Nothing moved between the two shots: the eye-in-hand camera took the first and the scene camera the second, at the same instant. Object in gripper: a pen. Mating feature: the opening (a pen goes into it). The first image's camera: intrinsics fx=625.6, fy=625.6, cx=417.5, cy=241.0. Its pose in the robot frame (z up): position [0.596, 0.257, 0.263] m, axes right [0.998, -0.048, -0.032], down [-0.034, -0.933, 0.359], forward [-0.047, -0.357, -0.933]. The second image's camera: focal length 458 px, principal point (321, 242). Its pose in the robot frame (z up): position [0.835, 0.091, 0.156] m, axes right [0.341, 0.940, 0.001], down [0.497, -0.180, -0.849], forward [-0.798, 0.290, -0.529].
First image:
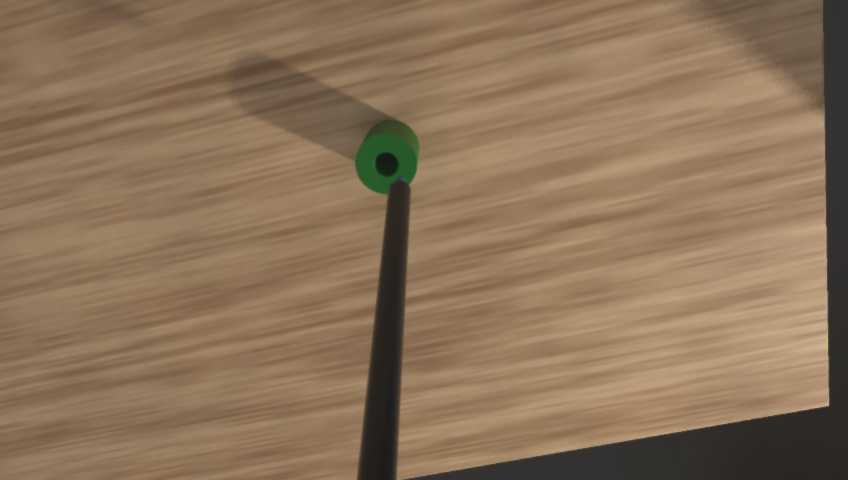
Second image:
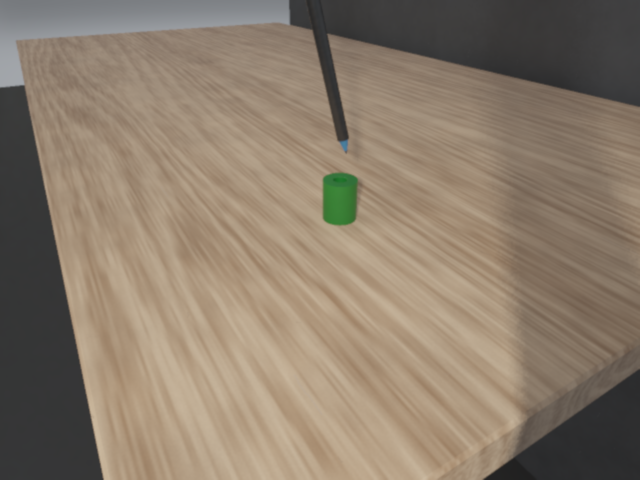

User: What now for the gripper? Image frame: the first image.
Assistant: Swing the pen's tail end 14.0 degrees toward the top of the picture, pivoting on its leading end. Move the pen 6.8 mm to the left and 1.3 mm toward the bottom of the picture. Then guide it straight in.
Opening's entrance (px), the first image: (386, 164)
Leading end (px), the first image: (400, 175)
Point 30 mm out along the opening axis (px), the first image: (379, 186)
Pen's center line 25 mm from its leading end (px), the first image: (397, 213)
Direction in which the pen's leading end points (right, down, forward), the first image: [0.02, -0.57, 0.82]
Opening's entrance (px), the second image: (340, 179)
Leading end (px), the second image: (346, 153)
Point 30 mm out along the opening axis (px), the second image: (341, 136)
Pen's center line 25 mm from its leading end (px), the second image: (338, 116)
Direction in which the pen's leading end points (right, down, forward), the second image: [0.23, 0.78, 0.59]
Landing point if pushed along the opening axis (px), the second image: (345, 183)
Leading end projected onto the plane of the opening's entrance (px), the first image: (403, 161)
